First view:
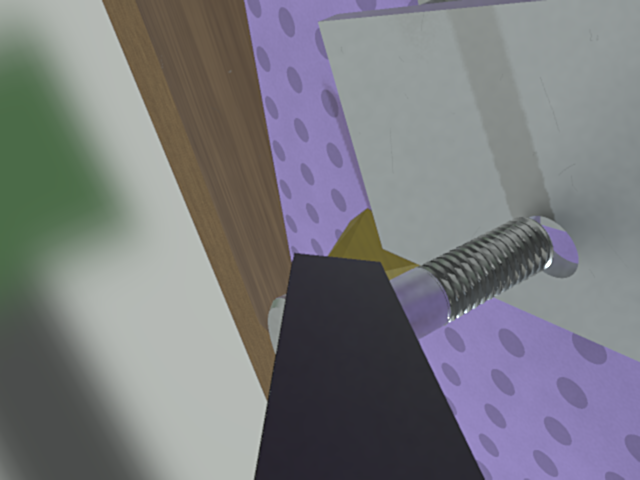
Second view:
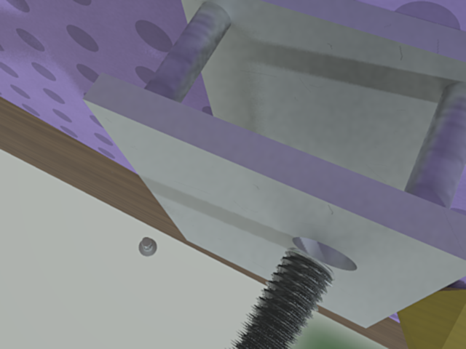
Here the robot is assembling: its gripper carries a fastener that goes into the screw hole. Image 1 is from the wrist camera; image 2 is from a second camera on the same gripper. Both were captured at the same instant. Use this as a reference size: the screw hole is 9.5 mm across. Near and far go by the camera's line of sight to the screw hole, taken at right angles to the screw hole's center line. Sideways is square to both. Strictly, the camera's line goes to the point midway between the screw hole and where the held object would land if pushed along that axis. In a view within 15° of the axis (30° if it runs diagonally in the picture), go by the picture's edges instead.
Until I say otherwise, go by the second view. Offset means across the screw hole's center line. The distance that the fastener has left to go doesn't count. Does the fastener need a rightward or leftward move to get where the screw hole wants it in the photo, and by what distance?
Rightward, 1.0 mm

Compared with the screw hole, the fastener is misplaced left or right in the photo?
Left

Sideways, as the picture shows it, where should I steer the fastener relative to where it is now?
Further right

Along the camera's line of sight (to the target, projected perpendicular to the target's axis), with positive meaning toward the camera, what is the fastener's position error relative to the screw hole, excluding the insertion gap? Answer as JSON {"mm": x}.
{"mm": -1.4}

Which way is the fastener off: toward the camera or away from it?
Away from the camera, 1.4 mm.

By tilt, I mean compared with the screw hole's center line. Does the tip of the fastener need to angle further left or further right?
Further left
